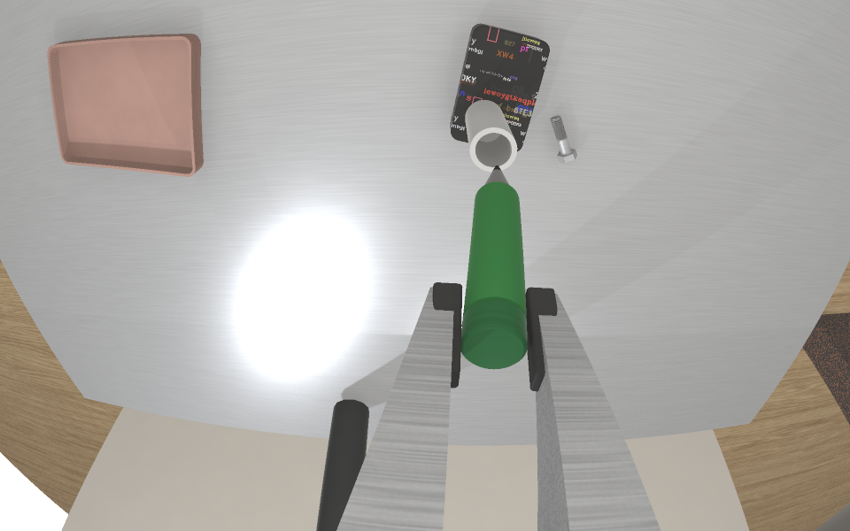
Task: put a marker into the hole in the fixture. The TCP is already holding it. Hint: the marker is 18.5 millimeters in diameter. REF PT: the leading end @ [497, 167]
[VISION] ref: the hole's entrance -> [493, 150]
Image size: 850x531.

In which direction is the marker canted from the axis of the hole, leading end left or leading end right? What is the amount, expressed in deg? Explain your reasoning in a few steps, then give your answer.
Leading end at [497, 167]
50 mm back along its center line: [496, 223]
If it were straight, that would be at [510, 216]
The difference has a component of 14.4 px left
At about 2.63 px/mm, that's 14.4 / 2.63 = 5.5 mm
Its back end leans asin(5.5 / 50) = 6° that way, so its leading end points right
Answer: right, 6°
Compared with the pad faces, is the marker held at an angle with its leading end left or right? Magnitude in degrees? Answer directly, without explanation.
right, 4°
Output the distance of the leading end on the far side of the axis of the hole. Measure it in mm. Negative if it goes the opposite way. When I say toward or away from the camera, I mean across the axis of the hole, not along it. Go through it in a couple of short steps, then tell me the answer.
Leading end at [497, 167], hole at [493, 150]
Gap along the axis ≈ 20.3 mm
Pushed straight in, it lands at [493, 152]
Its miss has a component of 2.0 px away from the camera
Scale that way ≈ 1.8 px/mm
Offset = 2.0 / 1.8 = 1.1 mm
Answer: 1.1
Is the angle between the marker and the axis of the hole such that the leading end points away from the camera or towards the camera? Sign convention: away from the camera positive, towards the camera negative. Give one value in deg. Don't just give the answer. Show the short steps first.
If it were straight, the marker would be seen about 23° from end-on
It's seen about 25° from end-on
Its back end leans 25 - 23 = 2° away from the camera, so its leading end points towards the camera
Answer: -2
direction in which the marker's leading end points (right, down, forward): [0.15, -0.63, 0.76]
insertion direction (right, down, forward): [0.06, -0.58, 0.81]
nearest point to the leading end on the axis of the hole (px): [497, 164]
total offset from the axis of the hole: 1.3 mm
